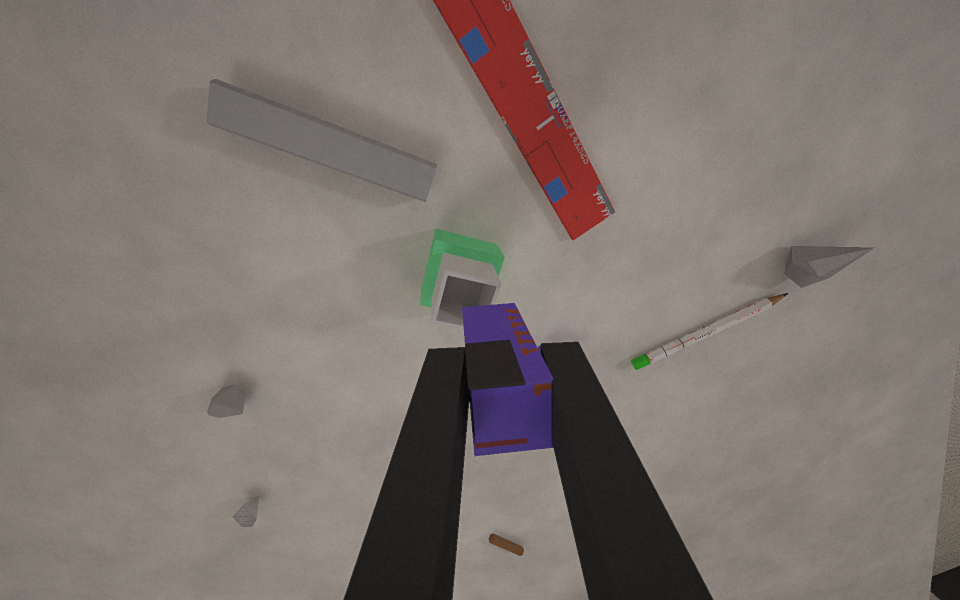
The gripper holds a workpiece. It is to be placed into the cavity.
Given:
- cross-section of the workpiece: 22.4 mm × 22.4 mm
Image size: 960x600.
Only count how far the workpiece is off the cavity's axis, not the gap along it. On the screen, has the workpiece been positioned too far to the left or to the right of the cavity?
It has been positioned too far to the right.

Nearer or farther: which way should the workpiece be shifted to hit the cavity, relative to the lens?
Nearer

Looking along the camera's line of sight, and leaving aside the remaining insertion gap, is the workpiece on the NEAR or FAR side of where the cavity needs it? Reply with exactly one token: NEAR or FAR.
FAR

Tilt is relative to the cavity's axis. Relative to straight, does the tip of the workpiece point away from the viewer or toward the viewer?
away

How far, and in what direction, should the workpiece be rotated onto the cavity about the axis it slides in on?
19 degrees clockwise
